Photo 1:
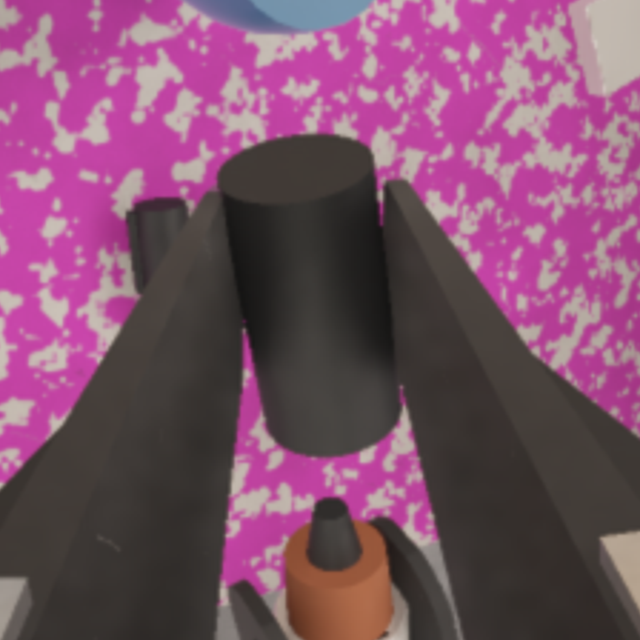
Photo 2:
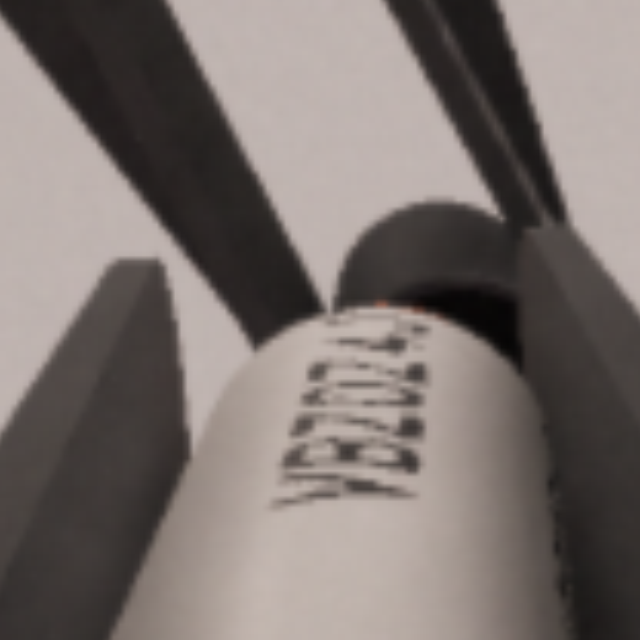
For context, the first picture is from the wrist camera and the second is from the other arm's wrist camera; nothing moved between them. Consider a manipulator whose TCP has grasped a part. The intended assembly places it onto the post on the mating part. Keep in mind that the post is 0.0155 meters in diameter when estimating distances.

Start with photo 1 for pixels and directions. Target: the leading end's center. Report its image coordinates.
(333, 413)

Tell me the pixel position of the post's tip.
(330, 508)

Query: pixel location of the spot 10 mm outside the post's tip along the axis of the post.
(324, 452)

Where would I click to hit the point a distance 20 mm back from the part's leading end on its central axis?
(312, 284)

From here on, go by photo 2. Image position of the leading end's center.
(459, 403)

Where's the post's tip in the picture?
(392, 384)

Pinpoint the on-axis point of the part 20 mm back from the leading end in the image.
(447, 343)

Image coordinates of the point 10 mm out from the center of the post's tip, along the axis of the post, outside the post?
(398, 347)

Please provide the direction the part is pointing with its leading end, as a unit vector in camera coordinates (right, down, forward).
[0.03, 0.14, -0.99]

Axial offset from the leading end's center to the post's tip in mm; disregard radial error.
11 mm

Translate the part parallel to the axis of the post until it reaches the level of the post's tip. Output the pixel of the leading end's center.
(457, 449)

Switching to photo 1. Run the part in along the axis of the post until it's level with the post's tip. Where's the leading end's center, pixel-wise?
(339, 478)

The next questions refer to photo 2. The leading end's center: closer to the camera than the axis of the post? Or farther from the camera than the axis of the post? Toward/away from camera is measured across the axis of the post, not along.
farther

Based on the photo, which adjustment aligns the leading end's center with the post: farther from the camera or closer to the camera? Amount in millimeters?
4 mm closer

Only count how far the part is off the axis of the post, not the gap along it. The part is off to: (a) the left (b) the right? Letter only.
b

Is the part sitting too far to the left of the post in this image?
No

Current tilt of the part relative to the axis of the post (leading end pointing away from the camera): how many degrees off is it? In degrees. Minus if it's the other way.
-2

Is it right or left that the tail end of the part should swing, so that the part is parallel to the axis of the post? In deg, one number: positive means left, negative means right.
-3

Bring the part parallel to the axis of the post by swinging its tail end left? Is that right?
no

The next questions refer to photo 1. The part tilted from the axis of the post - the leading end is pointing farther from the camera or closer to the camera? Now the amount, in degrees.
0°
